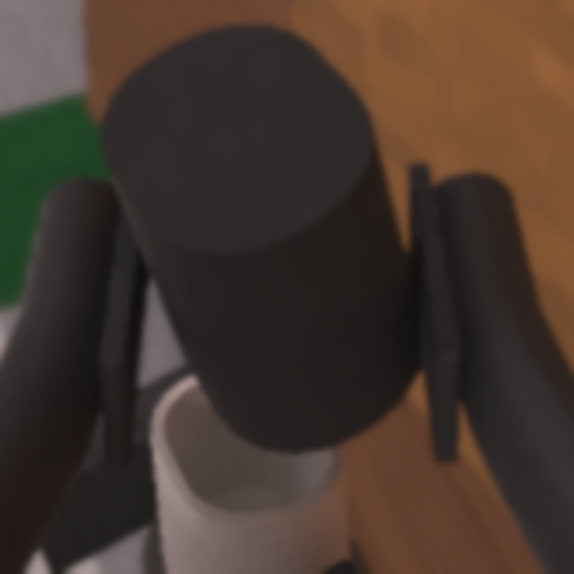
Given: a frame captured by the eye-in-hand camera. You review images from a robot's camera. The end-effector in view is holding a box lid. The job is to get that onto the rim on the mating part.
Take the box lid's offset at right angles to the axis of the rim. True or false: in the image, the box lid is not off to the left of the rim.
True

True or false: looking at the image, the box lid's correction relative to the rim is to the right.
False

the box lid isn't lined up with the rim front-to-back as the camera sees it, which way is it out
forward, toward the camera

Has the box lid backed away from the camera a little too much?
No

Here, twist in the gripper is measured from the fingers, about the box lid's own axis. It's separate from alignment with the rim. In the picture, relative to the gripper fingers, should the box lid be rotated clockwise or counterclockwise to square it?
It should be rotated clockwise.

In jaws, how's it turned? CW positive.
-29°

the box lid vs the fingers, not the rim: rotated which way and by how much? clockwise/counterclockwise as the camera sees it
counterclockwise, 29°

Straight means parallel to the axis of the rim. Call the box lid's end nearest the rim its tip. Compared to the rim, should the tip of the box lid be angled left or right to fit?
Left.

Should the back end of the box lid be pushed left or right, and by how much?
Right, 10°

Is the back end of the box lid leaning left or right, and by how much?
Left, 10°

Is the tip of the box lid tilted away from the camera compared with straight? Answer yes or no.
yes

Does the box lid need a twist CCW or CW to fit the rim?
It needs a 5° twist CW.
